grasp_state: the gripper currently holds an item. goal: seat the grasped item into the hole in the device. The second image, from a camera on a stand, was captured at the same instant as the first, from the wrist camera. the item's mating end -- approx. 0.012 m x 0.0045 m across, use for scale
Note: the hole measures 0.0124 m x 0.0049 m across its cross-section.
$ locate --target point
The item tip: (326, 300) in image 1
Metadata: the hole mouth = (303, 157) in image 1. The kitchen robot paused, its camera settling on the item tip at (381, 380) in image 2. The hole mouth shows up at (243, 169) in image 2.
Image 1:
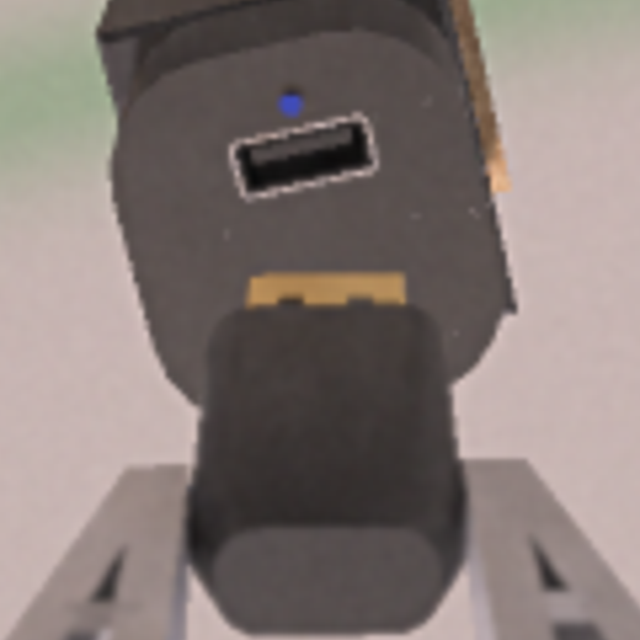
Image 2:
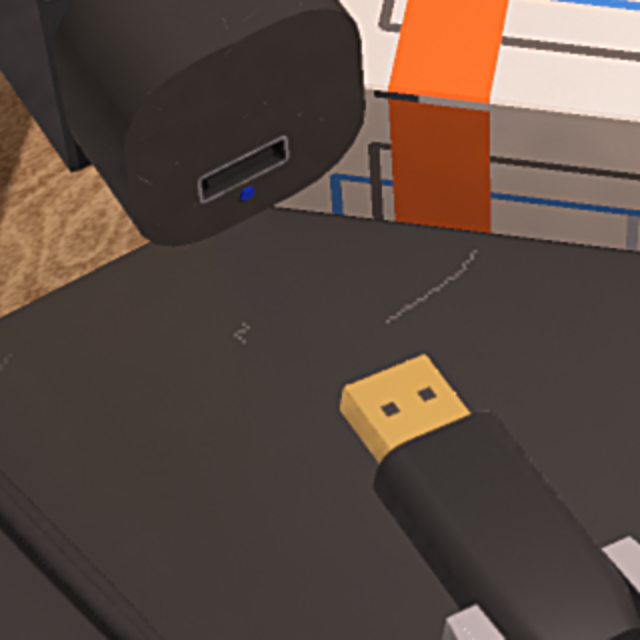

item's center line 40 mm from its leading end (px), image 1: (327, 532)
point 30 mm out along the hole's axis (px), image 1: (300, 259)
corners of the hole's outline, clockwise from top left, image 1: (233, 147), (362, 117), (374, 167), (245, 195)
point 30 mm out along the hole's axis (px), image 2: (363, 334)
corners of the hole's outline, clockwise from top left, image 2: (200, 179), (284, 137), (286, 159), (203, 201)
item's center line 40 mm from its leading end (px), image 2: (560, 619)
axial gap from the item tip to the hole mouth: 38 mm
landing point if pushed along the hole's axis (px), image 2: (230, 170)
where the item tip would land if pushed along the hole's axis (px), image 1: (326, 164)
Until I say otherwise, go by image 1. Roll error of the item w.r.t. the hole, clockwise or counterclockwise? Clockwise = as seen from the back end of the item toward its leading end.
clockwise
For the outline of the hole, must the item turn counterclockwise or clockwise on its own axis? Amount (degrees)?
counterclockwise, 12 degrees
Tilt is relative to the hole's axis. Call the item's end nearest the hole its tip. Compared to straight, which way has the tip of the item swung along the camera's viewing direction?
Toward the camera
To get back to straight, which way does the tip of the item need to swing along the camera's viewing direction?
Away from the camera
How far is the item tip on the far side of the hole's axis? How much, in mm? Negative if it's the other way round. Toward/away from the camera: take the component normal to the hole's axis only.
1
